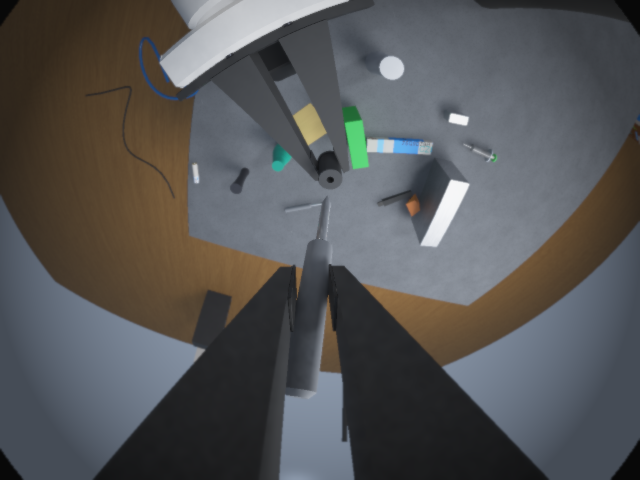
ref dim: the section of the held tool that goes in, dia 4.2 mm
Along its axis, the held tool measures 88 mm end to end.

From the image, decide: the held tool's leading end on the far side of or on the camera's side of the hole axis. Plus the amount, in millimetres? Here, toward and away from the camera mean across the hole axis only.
Camera's side, 13.6 mm
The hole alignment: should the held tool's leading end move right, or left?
Right
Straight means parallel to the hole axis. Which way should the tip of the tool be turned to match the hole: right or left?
Left
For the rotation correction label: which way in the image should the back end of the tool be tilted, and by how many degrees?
Right, 5°
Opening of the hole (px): [330, 179]
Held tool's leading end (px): [327, 196]
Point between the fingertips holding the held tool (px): [312, 279]
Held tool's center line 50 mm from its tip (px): [314, 283]
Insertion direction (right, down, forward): [0.04, -0.72, 0.69]
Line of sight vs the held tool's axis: 36°
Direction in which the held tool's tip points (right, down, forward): [0.12, -0.72, 0.68]
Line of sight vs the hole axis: 32°
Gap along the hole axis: 36.3 mm
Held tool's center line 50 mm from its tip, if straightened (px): [326, 284]
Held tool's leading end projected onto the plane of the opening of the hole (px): [327, 161]
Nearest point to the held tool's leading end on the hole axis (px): [330, 216]
